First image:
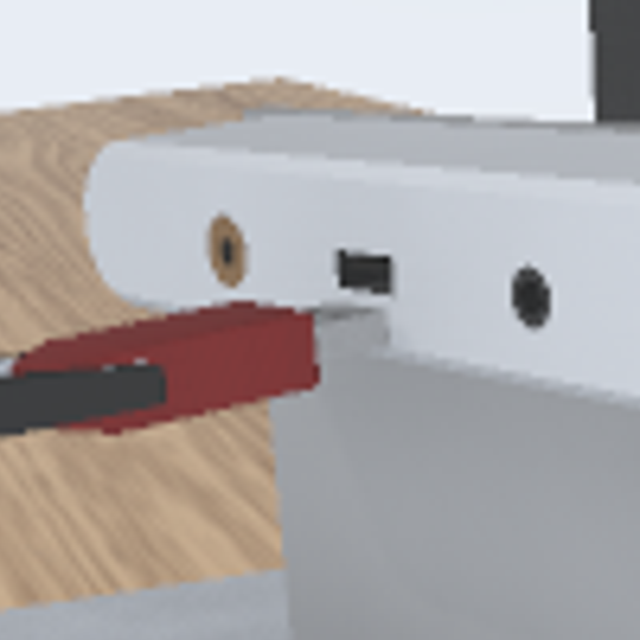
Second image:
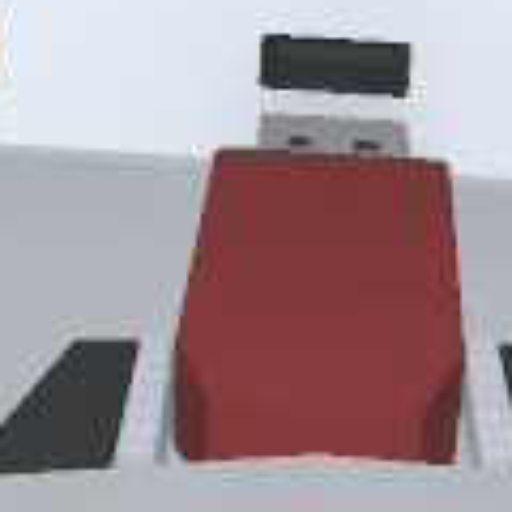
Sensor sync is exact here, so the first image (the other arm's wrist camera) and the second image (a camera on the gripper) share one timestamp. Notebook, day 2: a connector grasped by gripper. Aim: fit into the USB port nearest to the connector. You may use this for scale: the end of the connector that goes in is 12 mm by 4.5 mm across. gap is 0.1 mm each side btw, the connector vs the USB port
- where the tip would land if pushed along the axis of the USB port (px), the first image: (370, 322)
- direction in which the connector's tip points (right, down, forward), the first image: [0.86, -0.24, 0.44]
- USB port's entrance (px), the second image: (335, 65)
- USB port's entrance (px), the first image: (365, 272)
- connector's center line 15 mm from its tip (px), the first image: (259, 346)
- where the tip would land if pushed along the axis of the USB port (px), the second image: (333, 135)
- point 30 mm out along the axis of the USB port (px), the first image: (156, 316)
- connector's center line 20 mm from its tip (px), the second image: (325, 254)

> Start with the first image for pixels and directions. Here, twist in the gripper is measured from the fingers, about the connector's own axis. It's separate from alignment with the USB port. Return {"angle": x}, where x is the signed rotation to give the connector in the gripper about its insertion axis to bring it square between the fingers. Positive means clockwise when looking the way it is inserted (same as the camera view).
{"angle": -2.8}
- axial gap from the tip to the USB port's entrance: 0.12 cm
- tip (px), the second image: (333, 140)

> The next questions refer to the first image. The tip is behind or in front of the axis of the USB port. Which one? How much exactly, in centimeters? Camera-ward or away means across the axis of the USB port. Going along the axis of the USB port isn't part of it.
0.10 cm behind

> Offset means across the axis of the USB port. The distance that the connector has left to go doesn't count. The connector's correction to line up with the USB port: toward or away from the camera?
Toward
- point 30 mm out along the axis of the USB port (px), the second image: (335, 232)
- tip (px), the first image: (362, 323)

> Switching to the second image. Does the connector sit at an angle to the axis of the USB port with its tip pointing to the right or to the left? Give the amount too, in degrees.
1.4 degrees right
